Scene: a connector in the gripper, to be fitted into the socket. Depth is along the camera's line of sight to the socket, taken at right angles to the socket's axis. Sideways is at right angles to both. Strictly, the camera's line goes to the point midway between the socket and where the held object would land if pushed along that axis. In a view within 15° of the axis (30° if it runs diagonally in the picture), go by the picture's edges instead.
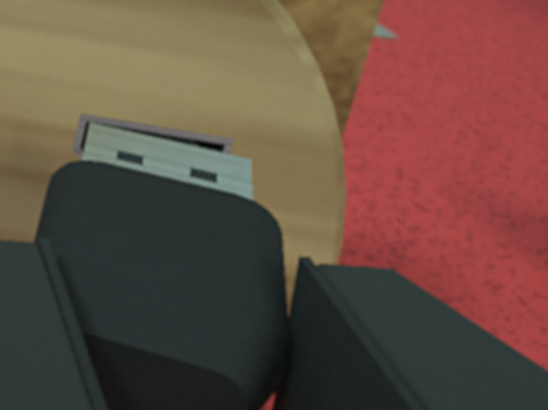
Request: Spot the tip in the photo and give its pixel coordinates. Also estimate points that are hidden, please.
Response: (165,159)
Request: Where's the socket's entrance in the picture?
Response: (150,154)
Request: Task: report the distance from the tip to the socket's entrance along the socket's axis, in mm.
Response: 11 mm
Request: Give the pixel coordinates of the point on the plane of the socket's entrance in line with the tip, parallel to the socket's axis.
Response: (133,106)
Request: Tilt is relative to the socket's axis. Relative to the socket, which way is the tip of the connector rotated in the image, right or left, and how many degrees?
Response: Right, 20.1 degrees
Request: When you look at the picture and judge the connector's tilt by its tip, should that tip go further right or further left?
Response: The tip should go further left.
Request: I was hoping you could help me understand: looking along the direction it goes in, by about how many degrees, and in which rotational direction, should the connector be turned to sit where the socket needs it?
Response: 5.8° clockwise
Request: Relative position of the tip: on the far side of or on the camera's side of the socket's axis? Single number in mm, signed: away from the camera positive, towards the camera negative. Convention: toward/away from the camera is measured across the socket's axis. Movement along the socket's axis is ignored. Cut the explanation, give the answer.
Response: -6
